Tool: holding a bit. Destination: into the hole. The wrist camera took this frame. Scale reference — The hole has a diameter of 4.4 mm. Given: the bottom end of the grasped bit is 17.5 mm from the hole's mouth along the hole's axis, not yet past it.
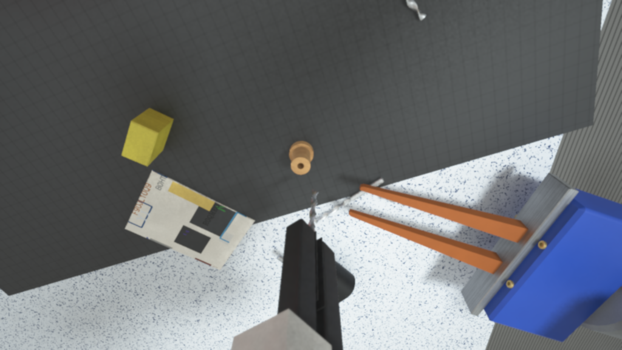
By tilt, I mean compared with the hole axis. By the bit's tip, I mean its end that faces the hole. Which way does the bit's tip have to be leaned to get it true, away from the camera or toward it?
Away
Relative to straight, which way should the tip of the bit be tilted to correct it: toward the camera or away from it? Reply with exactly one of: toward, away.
away
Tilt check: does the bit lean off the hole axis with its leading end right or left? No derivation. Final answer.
right
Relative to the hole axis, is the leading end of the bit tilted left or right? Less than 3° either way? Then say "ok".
right
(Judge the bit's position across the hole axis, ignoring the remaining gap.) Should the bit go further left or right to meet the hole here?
left
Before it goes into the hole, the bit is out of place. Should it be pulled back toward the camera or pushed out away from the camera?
Pulled back
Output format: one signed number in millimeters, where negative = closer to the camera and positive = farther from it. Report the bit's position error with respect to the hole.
7
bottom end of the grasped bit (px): [315, 190]
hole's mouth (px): [300, 166]
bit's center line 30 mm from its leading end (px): [311, 224]
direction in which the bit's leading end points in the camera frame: [0.07, -0.54, 0.84]
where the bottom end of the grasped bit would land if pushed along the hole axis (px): [314, 176]
